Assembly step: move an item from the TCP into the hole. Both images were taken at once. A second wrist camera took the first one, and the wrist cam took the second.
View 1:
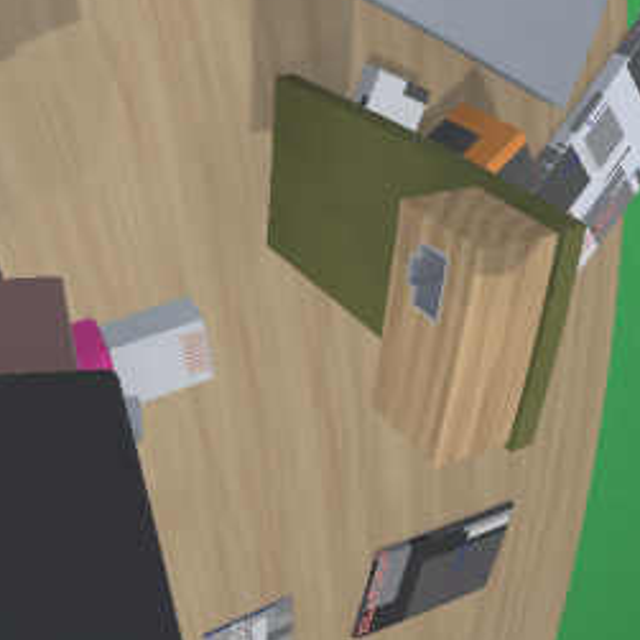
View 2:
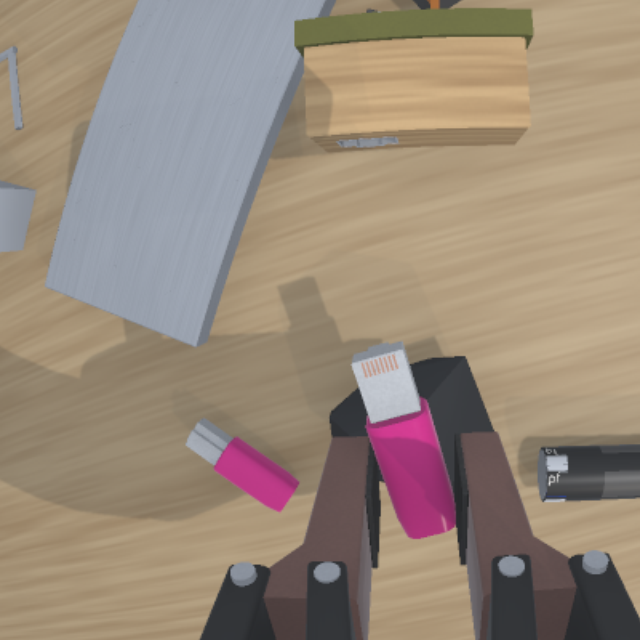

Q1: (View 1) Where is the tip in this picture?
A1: (202, 336)
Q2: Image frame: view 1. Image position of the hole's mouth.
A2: (429, 281)
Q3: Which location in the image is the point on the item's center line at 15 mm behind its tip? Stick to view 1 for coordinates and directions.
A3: (110, 367)
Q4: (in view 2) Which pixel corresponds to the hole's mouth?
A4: (368, 141)
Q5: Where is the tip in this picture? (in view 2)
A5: (377, 351)
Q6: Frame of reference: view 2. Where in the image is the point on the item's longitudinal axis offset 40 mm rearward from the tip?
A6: (424, 500)
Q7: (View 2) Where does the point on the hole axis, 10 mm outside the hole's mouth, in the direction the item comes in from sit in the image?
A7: (370, 186)
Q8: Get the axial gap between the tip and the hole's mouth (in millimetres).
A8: 46.2 mm
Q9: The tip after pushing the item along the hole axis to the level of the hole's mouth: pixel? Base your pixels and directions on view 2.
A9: (366, 140)
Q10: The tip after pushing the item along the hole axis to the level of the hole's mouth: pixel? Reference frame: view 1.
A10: (433, 284)
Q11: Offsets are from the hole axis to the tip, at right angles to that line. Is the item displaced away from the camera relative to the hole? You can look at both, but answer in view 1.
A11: No
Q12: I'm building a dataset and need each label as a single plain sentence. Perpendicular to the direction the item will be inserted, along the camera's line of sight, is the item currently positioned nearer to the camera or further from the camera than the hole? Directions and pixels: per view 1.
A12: It is positioned nearer to the camera.
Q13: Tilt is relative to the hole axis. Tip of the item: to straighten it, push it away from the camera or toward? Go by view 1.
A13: Away
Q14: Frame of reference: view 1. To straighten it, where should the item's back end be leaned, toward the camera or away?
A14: It should be leaned toward the camera.
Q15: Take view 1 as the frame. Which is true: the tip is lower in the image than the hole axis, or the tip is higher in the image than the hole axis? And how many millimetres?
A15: lower, 0.6 mm
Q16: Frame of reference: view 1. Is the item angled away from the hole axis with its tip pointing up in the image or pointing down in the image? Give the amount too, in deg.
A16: up, 6°
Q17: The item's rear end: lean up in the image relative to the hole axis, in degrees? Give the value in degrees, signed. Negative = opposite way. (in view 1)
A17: -6
